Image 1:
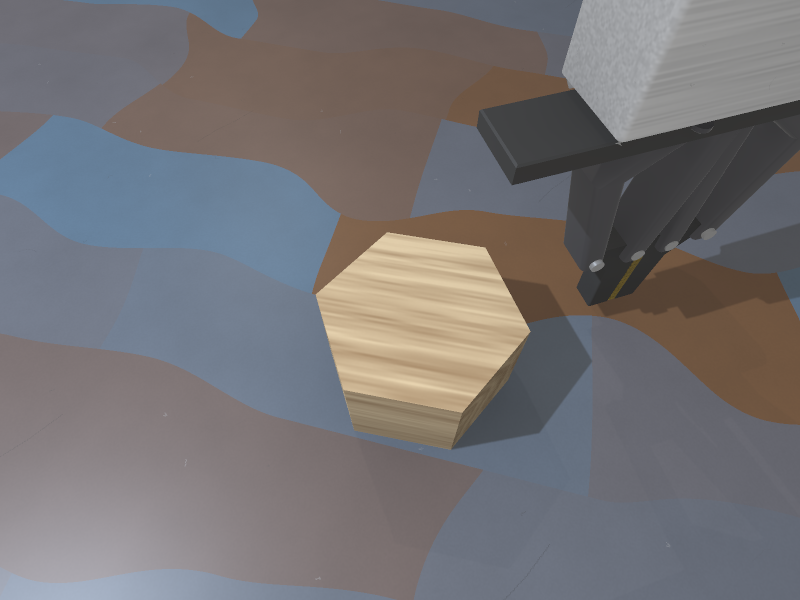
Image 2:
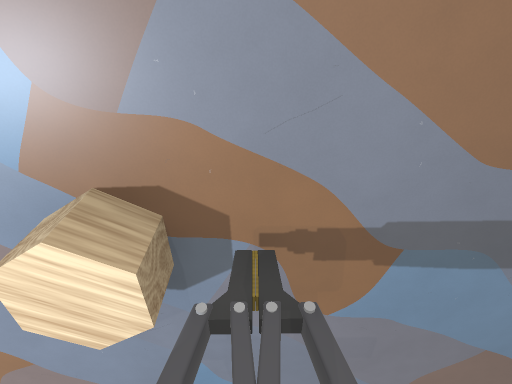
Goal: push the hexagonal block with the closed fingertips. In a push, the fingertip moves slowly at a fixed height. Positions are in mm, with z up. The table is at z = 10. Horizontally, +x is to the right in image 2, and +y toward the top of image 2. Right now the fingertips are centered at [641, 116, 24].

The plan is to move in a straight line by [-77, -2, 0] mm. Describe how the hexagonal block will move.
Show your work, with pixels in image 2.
The push goes from [255, 257] to [106, 261].
In image 2, it goes mostly left.
The center of mass is at [96, 269]. Projected to the push's height, it's at [101, 260].
The push's line passes through the center of mass.
Pushing left, through the center of mass, slides it with almost no turn.
Answer: It slides along with almost no turn.
